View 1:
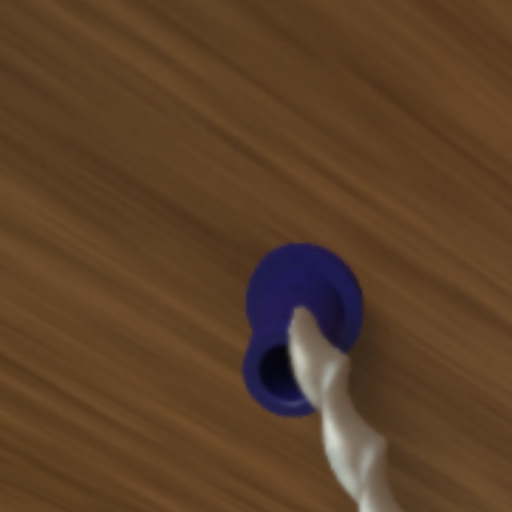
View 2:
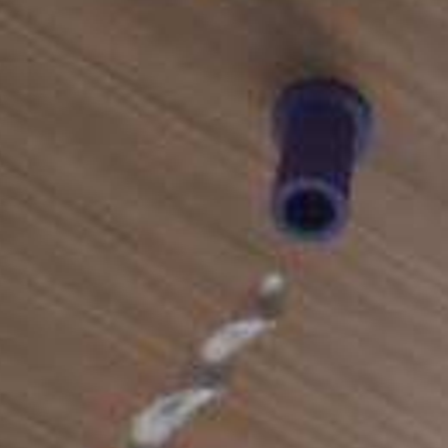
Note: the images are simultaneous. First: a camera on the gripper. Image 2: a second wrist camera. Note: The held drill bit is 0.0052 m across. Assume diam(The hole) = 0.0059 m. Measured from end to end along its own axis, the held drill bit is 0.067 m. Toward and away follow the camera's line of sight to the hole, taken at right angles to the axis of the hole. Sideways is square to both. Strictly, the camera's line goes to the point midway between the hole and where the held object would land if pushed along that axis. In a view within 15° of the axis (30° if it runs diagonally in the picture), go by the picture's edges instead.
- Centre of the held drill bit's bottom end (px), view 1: (307, 331)
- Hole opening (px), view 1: (287, 375)
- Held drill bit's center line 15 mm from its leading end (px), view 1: (345, 420)
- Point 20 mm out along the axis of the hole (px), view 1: (264, 467)
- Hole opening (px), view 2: (308, 211)
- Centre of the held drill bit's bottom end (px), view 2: (276, 291)
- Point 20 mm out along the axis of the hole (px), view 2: (291, 331)
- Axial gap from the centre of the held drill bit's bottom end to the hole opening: 6.1 mm
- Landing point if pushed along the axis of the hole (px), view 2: (282, 258)
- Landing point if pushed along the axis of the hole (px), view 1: (312, 307)
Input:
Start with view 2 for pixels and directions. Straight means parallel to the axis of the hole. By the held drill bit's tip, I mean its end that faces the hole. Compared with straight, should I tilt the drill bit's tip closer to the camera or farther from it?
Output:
Closer to the camera.
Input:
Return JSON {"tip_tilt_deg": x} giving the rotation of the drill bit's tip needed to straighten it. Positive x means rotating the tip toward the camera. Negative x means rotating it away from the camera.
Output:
{"tip_tilt_deg": 7}
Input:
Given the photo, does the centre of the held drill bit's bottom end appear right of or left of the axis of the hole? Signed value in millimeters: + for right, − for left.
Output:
-2.1
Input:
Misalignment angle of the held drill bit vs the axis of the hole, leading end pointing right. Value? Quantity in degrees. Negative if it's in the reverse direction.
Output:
18
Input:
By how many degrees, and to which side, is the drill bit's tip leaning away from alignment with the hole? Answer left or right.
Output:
18 degrees, right
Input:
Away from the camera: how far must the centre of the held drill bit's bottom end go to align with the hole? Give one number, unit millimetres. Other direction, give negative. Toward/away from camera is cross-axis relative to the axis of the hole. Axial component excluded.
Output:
-7.3
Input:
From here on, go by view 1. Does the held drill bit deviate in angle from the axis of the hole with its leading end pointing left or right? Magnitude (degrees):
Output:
19° left
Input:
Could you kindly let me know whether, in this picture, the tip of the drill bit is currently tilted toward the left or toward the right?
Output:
The tip is tilted toward the left.
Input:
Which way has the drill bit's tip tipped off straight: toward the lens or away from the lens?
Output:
Toward the lens, by 3°.
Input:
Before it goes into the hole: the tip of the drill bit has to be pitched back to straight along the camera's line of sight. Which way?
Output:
Away from the lens
